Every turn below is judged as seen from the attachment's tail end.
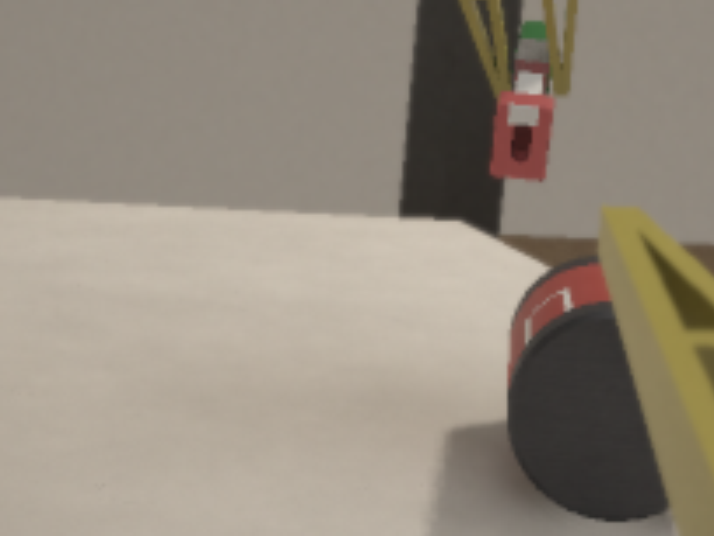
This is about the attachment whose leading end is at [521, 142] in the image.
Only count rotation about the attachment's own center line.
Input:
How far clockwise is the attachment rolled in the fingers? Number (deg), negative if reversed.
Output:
-13
